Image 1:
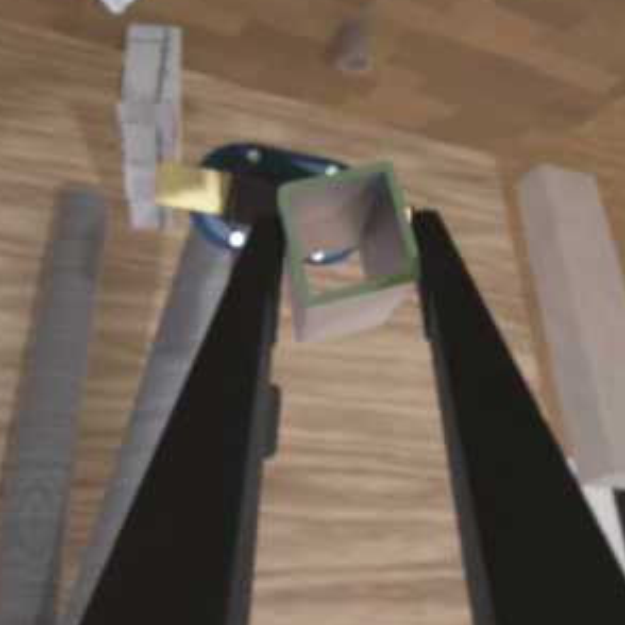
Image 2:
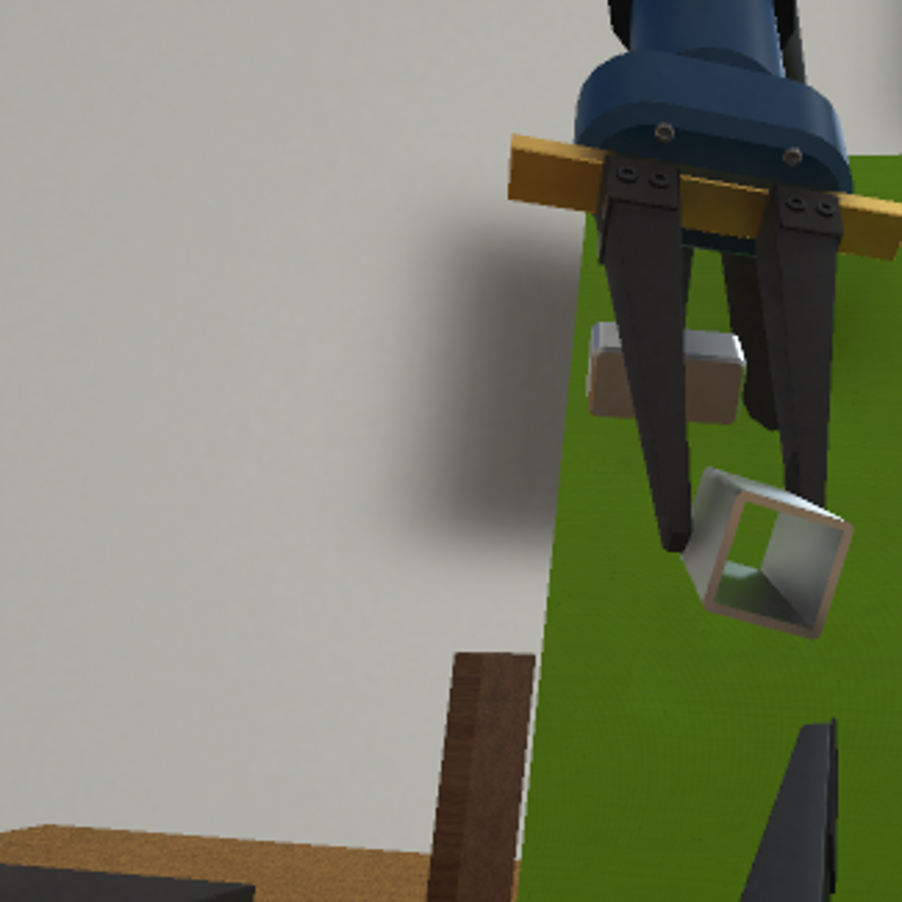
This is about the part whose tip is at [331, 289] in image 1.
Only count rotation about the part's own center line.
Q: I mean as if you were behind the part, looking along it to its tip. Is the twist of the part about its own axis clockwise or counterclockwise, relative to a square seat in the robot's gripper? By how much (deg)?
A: counterclockwise, 12°

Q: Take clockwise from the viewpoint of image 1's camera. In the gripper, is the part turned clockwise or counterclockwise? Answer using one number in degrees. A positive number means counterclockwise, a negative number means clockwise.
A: +12

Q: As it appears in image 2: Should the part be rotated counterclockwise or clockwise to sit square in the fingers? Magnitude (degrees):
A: counterclockwise, 12°

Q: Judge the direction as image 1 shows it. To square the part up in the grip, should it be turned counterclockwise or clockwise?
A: clockwise
